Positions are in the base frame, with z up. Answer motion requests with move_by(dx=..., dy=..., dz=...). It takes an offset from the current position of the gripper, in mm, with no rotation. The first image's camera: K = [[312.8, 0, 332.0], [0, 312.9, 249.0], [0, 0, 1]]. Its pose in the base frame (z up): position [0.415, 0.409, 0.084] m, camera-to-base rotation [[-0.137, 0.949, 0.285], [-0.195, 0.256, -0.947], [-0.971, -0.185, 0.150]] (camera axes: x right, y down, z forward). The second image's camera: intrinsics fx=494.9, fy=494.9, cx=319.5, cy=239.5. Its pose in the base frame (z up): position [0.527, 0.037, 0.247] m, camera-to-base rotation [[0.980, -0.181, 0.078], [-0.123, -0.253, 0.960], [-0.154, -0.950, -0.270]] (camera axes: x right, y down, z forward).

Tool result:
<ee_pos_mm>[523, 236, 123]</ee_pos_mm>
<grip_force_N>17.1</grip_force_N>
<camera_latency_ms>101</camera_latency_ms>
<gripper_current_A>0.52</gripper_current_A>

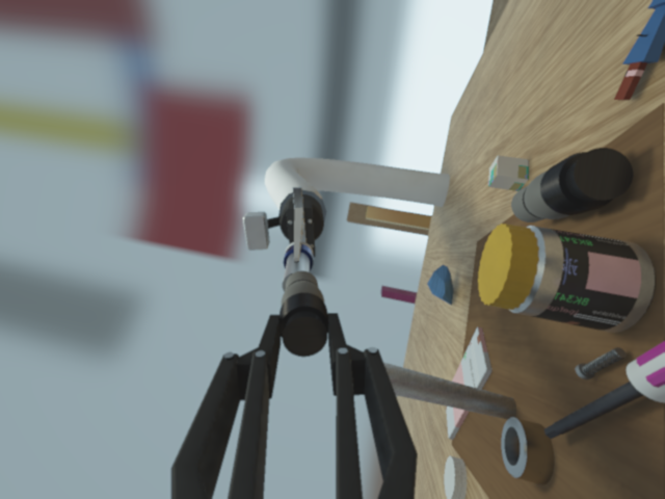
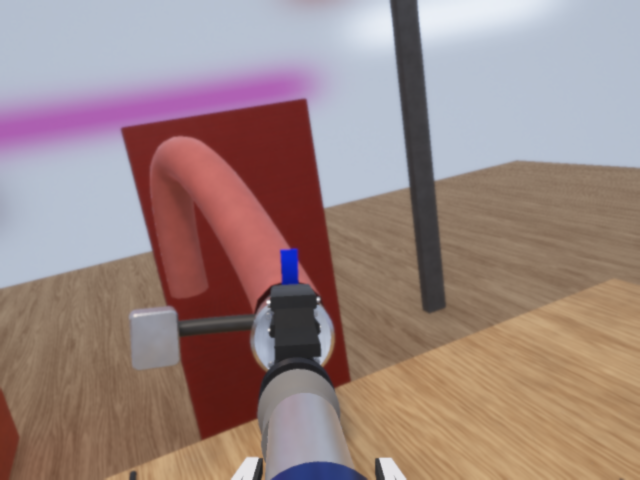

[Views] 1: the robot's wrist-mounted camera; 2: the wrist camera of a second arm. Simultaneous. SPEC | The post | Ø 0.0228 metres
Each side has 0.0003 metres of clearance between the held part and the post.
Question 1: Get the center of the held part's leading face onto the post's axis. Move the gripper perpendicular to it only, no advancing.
move_by(dx=1, dy=1, dz=5)
